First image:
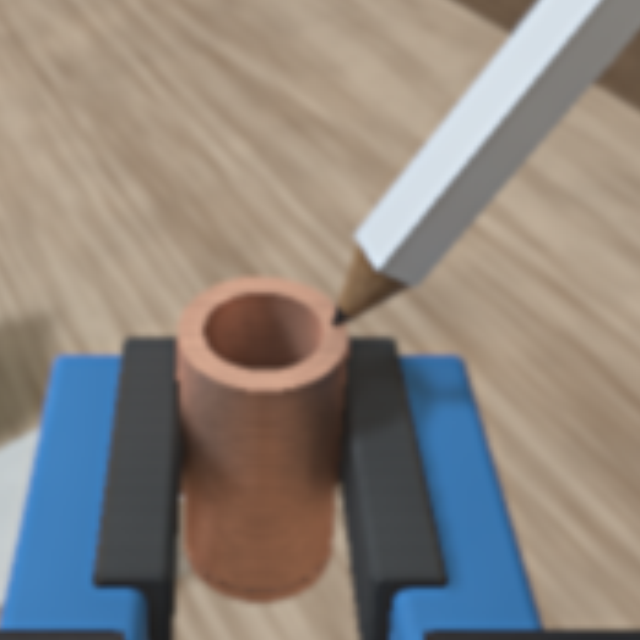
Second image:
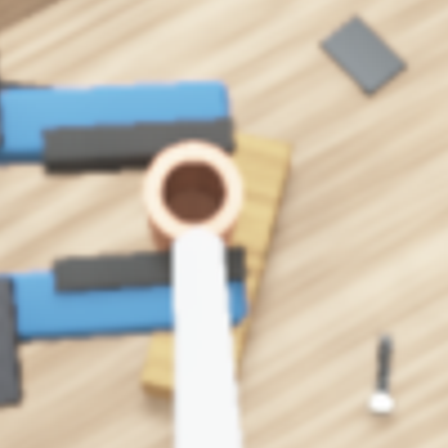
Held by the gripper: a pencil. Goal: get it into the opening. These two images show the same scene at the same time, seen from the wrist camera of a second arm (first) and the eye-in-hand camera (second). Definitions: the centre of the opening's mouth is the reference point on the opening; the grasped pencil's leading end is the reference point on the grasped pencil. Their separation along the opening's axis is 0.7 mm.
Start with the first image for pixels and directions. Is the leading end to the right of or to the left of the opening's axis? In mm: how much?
7.0 mm right
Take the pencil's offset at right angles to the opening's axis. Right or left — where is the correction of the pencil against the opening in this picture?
Left
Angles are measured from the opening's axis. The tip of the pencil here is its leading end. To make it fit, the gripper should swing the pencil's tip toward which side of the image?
Right
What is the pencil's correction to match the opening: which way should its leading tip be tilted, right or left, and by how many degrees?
Right, 29 degrees
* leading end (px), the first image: [334, 324]
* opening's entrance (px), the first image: [262, 330]
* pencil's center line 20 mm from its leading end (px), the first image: [453, 181]
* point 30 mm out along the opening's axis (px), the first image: [268, 61]
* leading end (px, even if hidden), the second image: [197, 231]
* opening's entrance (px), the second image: [193, 192]
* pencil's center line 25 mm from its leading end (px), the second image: [200, 284]
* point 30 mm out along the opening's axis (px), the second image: [195, 152]
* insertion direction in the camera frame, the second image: [0.00, 0.06, 1.00]
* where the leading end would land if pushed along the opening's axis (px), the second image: [197, 232]
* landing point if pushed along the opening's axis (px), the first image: [334, 330]
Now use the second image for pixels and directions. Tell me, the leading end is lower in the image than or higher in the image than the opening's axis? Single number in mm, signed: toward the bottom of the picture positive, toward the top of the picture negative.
7.0
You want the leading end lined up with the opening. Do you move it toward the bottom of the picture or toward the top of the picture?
up
